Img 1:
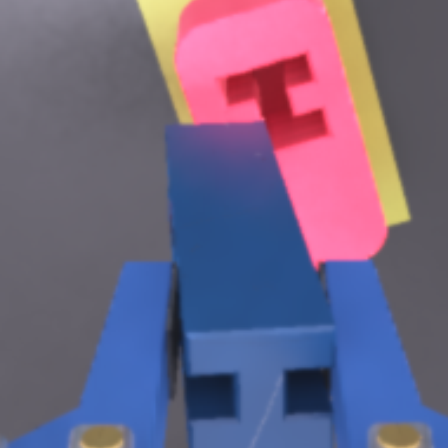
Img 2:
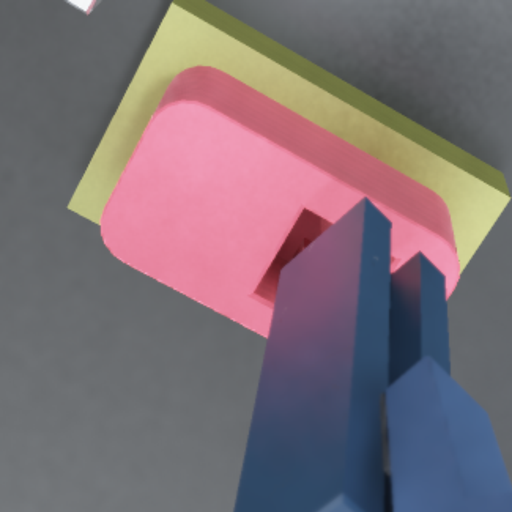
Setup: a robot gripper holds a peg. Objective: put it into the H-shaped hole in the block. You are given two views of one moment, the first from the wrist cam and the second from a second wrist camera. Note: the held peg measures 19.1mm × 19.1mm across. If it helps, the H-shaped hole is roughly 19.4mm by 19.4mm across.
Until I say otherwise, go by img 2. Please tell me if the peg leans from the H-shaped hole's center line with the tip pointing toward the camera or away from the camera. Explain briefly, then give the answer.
If it were straight, the peg would be seen about 21° from end-on
It's seen about 25° from end-on
Its tail end leans 25 - 21 = 4° away from the camera, so its tip points toward the camera
Final answer: Toward
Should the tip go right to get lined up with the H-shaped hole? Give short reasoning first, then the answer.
Tip at (363, 271), H-shaped hole at (323, 277)
Gap along the axis ≈ 25.3 mm
Pushed straight in, it lands at (362, 219)
Its miss has a component of 37.1 px right
Scale that way ≈ 5.45 px/mm
Offset = 37.1 / 5.45 = 6.8 mm
Final answer: No
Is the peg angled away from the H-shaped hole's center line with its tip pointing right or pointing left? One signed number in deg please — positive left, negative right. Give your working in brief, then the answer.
Tip at (363, 271)
50 mm back along its center line: (351, 433)
If it were straight, that would be at (364, 411)
The difference has a component of 12.2 px left
At about 7.61 px/mm, that's 12.2 / 7.61 = 1.6 mm
Its tail end leans asin(1.6 / 50) = 2° that way, so its tip points right
Final answer: -2
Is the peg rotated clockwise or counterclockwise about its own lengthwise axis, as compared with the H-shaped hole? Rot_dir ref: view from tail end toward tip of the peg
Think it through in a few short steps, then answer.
Across its tip, its midline runs from (325, 234) to (400, 307)
Matched to the H-shaped hole, that would run from (315, 245) to (409, 296)
So it's rolled about 16° clockwise
Final answer: Clockwise
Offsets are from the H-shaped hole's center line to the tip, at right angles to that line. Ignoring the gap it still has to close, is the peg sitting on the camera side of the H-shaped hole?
Yes
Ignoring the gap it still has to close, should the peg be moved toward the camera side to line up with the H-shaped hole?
No
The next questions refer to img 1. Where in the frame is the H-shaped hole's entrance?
(274, 108)
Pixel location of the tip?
(215, 167)
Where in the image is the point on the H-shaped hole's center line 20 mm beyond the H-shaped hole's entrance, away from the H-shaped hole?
(279, 141)
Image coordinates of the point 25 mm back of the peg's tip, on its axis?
(225, 217)
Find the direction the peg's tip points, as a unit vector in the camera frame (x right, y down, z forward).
[-0.08, -0.39, 0.92]
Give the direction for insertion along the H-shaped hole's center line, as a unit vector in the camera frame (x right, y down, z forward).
[-0.01, -0.41, 0.91]
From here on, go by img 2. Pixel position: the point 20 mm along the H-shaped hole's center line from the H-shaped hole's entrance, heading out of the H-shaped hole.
(321, 320)
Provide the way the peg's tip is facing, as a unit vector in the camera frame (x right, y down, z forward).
[0.06, -0.50, 0.87]
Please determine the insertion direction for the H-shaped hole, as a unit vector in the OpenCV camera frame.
[0.03, -0.44, 0.90]
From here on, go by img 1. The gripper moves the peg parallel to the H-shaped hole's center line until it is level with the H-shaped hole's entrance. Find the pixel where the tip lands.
(215, 123)
